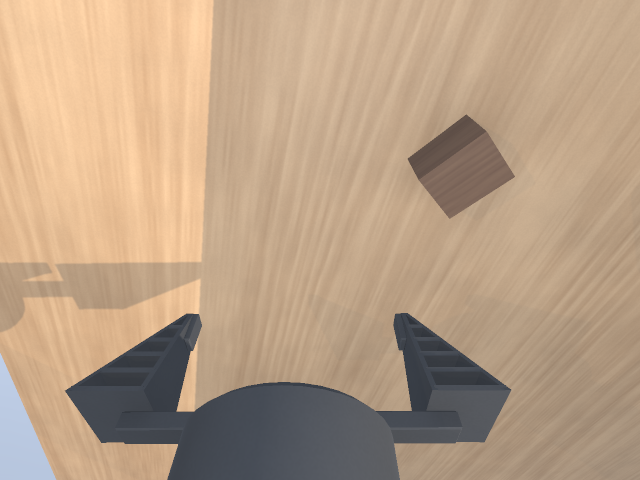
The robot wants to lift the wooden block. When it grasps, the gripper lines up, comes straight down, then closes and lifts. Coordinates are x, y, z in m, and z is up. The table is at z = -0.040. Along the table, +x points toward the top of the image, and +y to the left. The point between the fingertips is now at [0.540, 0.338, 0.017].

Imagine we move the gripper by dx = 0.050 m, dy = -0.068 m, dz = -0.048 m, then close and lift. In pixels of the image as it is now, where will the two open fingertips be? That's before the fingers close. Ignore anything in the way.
[357, 165] and [537, 164]

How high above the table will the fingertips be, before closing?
0.009 m

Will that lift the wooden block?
Yes.

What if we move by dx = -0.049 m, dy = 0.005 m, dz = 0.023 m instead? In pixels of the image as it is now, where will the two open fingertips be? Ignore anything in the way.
[197, 431] and [379, 431]

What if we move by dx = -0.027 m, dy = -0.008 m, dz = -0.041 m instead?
[244, 298] and [391, 298]

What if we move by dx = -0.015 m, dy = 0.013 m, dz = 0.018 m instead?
[165, 376] and [366, 375]
